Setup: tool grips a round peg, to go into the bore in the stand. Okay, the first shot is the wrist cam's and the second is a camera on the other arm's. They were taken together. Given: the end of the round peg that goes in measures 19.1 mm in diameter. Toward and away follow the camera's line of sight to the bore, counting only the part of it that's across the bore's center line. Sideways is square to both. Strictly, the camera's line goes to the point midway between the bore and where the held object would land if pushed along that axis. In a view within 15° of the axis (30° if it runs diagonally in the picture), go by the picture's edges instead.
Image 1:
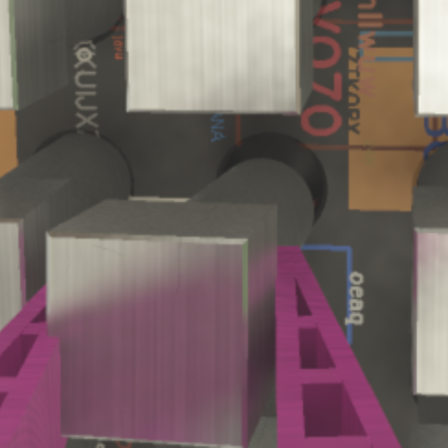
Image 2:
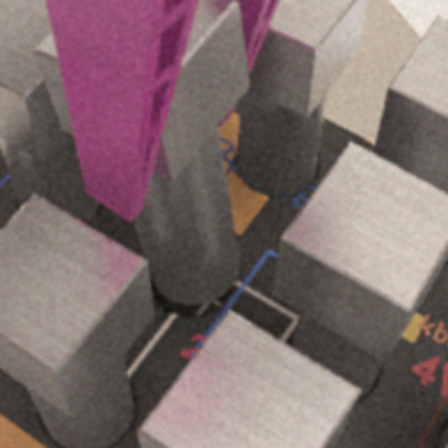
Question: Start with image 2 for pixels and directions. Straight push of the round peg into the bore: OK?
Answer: Not yet. Tilt the round peg's back end 6.5 deg right, pivoting on its tip. Move the round peg 1 mm left and 2 mm farther from the camera. Then push it straight in.
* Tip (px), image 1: (262, 210)
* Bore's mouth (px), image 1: (271, 187)
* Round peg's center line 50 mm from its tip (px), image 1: (191, 288)
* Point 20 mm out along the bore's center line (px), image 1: (255, 221)
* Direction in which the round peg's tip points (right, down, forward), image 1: [0.13, 0.00, 0.99]
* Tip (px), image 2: (195, 265)
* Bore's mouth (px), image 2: (189, 274)
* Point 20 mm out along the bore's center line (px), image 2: (187, 225)
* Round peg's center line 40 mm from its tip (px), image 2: (166, 147)
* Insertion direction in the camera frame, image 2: [0.09, 0.50, 0.86]
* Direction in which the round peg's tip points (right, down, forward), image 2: [0.21, 0.52, 0.83]
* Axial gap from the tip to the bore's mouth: 7 mm
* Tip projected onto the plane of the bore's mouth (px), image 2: (195, 281)
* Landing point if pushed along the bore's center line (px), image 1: (267, 198)
